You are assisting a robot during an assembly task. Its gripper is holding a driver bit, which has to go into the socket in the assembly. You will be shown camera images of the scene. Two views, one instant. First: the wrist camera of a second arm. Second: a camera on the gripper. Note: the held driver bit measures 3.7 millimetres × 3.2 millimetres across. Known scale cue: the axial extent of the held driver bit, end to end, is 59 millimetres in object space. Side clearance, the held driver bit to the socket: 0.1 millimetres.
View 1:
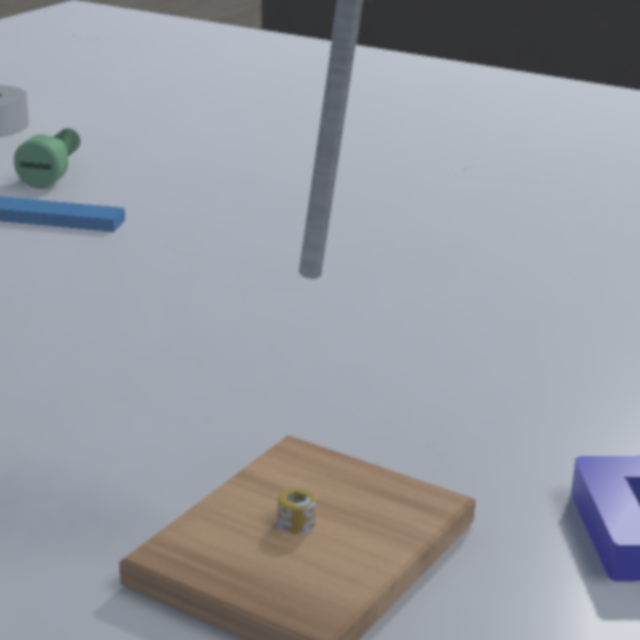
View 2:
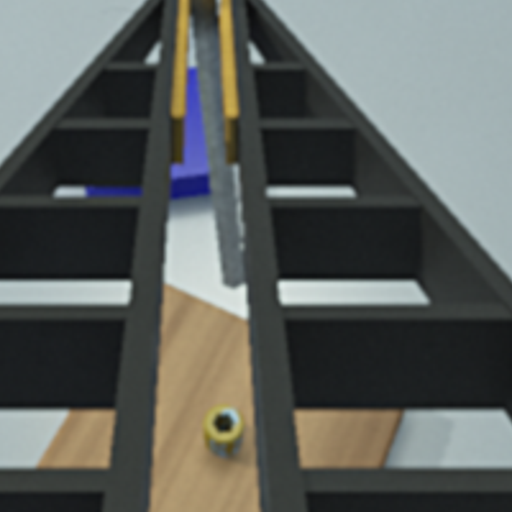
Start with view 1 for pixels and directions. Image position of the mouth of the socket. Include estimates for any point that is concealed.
(296, 497)
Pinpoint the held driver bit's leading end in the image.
(309, 275)
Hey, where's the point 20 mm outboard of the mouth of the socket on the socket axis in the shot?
(299, 395)
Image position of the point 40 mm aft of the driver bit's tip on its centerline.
(347, 18)
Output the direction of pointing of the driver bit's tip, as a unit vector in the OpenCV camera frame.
[-0.12, 0.91, 0.40]
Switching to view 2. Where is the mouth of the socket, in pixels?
(223, 422)
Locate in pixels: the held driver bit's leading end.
(233, 280)
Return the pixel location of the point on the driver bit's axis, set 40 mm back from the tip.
(210, 66)
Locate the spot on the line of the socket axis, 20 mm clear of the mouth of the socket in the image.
(225, 365)
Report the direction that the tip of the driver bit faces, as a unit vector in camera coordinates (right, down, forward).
[0.08, 0.78, 0.62]
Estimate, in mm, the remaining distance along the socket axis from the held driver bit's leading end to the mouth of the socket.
42 mm
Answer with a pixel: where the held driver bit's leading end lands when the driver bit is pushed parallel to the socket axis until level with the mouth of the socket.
(229, 415)
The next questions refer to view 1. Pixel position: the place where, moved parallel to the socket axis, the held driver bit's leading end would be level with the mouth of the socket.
(304, 500)
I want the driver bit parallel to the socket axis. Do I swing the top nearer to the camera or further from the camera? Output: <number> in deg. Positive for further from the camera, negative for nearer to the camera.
-4
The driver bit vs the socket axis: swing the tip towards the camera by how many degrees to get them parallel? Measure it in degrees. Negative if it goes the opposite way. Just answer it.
-4
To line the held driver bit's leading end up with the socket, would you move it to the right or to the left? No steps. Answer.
Left
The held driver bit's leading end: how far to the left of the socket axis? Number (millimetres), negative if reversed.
-1
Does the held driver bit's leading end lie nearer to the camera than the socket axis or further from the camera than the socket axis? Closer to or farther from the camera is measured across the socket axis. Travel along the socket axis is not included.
Nearer
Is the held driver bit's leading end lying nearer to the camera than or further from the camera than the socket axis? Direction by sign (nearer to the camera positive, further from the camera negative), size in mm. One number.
+1
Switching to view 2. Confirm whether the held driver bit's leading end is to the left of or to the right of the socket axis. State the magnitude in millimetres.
Right, 1 mm
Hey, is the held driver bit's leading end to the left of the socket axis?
No
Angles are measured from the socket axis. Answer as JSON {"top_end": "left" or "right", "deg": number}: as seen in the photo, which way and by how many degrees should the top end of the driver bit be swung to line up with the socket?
{"top_end": "right", "deg": 5}
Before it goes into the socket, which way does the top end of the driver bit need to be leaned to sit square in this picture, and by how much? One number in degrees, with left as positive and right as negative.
-5°
